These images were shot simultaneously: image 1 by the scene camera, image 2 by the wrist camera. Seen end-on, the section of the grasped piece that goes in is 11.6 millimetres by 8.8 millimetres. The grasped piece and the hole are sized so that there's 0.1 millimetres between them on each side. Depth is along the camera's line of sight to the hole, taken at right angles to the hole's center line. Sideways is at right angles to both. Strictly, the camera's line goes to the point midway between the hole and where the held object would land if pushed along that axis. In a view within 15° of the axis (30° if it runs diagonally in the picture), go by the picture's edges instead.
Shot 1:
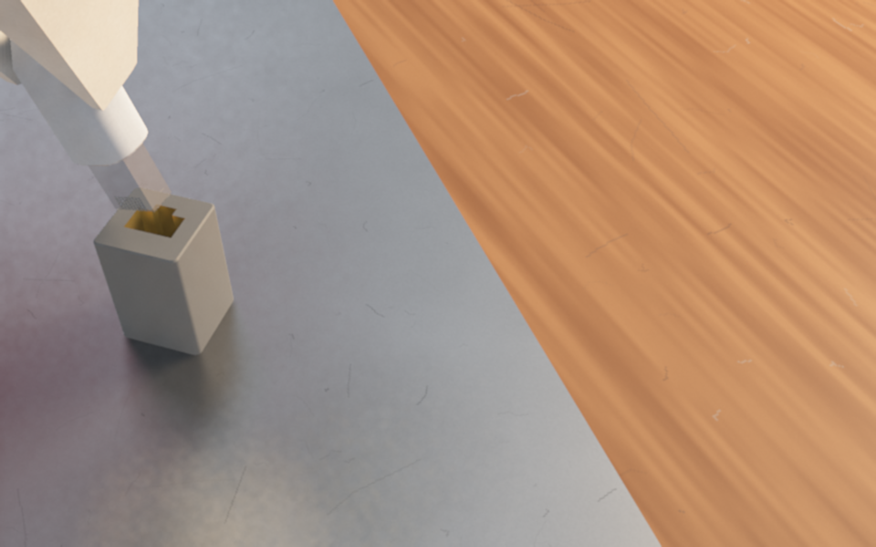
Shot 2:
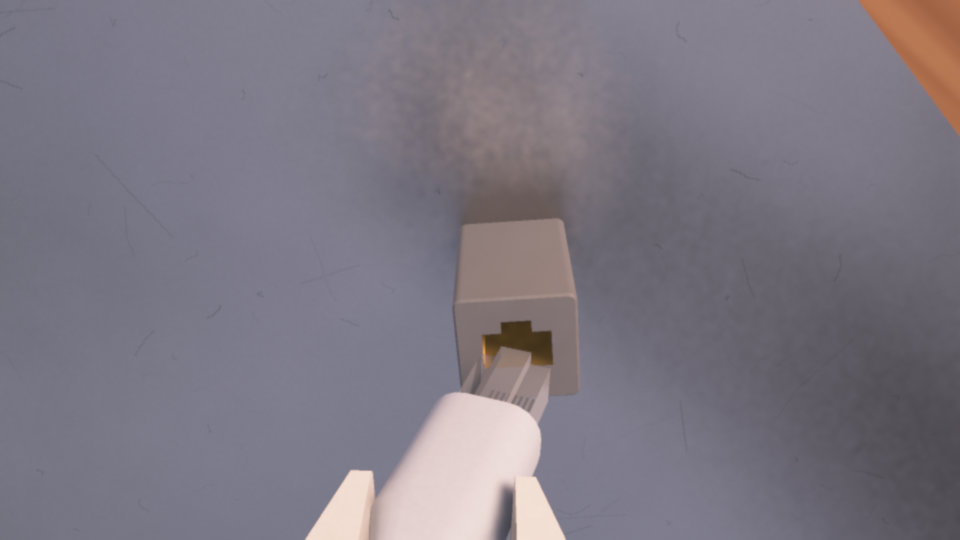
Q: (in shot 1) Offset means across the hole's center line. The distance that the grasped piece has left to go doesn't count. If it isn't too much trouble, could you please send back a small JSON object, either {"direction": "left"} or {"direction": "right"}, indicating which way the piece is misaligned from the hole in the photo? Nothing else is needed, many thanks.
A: {"direction": "left"}

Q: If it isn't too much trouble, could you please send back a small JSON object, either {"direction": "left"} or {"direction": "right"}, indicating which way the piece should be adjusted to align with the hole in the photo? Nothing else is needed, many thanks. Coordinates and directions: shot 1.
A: {"direction": "right"}

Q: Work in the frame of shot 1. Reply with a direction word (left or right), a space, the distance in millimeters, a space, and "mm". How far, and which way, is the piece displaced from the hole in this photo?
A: left 1.0 mm

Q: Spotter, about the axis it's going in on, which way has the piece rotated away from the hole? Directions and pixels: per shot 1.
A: Clockwise

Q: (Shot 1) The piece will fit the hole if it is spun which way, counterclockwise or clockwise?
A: counterclockwise

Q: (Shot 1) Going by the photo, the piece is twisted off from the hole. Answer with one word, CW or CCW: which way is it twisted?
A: CW

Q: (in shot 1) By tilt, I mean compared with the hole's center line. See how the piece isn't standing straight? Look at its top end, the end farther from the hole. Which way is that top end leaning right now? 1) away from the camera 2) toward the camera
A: 1

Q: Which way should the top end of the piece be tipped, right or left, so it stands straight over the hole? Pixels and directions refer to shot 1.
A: It should be tipped right.

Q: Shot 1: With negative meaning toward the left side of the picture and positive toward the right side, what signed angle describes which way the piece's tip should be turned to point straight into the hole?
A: -14.1°

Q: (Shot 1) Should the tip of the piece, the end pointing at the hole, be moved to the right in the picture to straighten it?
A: No
